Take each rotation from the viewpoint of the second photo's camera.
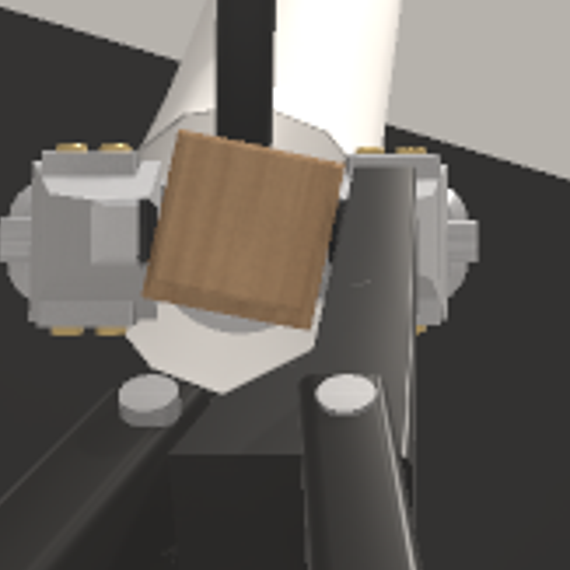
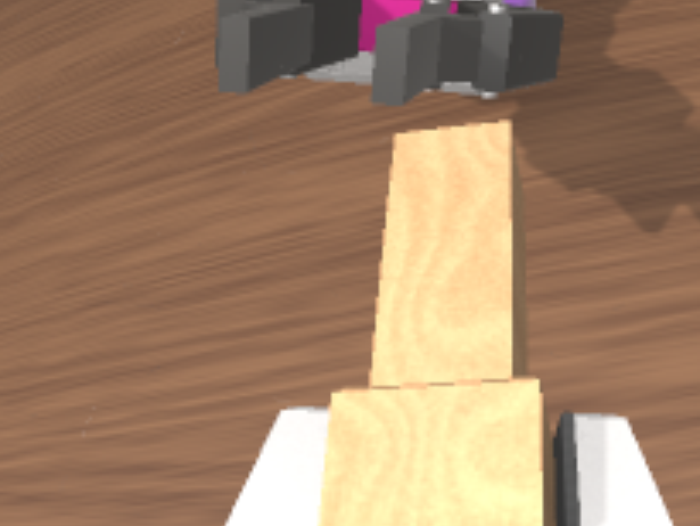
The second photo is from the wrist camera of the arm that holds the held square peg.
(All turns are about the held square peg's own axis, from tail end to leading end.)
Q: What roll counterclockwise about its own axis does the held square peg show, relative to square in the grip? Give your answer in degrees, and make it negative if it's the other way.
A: 11.5
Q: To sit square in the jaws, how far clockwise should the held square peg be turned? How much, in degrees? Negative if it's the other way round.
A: 11.5
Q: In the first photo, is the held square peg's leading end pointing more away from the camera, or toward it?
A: Toward
